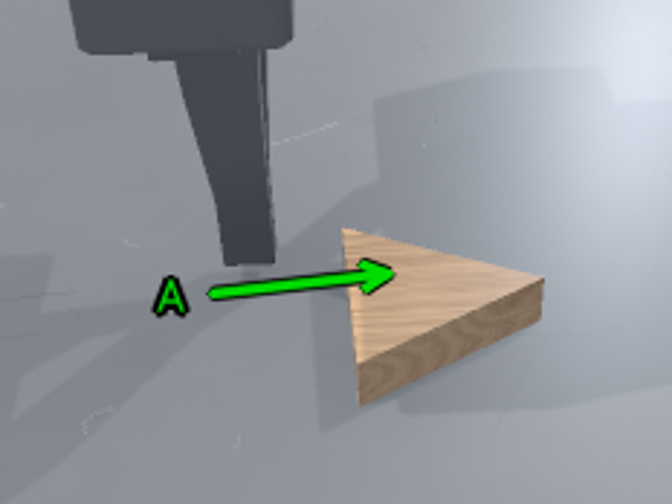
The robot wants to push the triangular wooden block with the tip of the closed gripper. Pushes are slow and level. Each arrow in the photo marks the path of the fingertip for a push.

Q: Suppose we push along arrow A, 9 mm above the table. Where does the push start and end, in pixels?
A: From (213, 293) to (387, 273)

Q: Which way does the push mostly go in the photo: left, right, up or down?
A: right

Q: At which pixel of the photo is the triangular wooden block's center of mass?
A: (414, 308)

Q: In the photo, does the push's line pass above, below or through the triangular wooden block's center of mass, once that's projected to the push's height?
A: Above it

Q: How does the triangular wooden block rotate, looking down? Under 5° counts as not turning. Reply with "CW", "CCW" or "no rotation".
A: CW
